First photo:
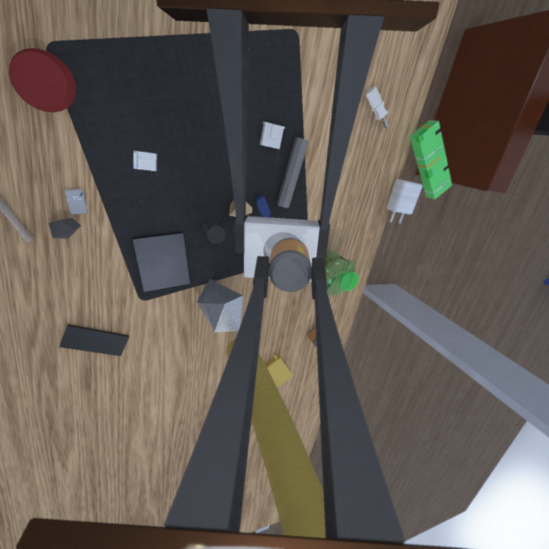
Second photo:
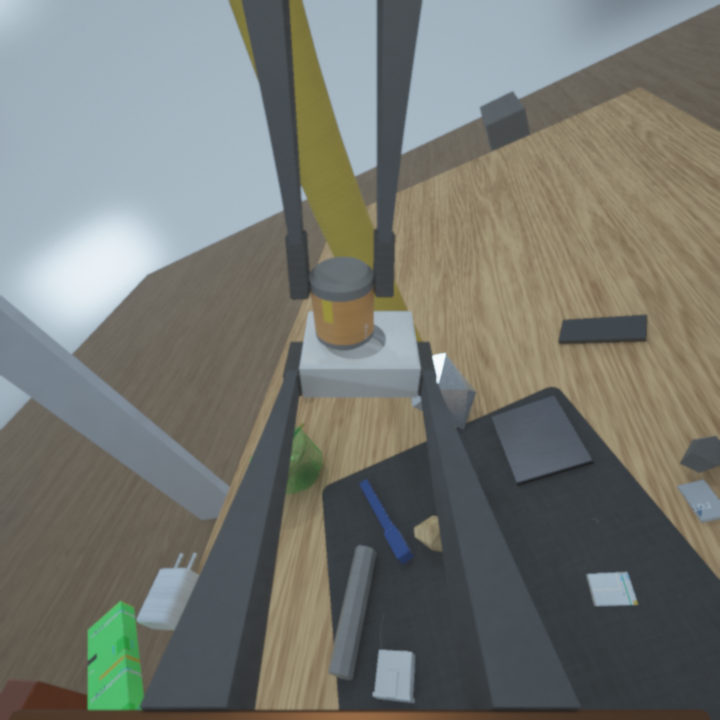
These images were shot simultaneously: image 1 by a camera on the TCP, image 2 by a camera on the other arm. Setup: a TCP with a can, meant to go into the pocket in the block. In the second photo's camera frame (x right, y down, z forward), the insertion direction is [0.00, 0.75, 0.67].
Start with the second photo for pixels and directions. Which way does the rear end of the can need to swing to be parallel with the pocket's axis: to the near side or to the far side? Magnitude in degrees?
0°
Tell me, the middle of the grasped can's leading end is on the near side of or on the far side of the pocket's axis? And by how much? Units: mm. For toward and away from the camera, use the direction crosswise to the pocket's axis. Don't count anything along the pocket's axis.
Far side, 1.7 mm
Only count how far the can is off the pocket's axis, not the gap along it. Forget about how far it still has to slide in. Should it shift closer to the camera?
Yes
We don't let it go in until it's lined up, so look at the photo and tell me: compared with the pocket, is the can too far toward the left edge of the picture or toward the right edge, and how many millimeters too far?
Toward the left edge, 3.7 mm
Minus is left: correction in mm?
3.7 mm
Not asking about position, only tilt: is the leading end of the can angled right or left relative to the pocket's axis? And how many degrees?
Right, 2°
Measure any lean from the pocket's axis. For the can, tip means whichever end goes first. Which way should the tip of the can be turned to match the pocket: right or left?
Left
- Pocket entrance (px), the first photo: (283, 251)
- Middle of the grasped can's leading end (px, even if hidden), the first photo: (289, 254)
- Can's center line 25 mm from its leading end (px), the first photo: (290, 271)
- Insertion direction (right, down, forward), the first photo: [0.06, -0.41, 0.91]
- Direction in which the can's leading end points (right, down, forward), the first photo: [0.03, -0.41, 0.91]
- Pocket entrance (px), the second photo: (354, 338)
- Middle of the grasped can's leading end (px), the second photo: (345, 335)
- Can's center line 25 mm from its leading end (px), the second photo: (341, 278)
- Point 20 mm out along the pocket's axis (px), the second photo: (354, 294)
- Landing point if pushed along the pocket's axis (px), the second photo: (345, 335)
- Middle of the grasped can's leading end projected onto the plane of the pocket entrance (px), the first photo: (289, 254)
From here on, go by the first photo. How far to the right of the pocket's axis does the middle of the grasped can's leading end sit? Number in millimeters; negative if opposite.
3.8
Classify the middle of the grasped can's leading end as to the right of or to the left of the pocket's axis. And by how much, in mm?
Right, 3.8 mm
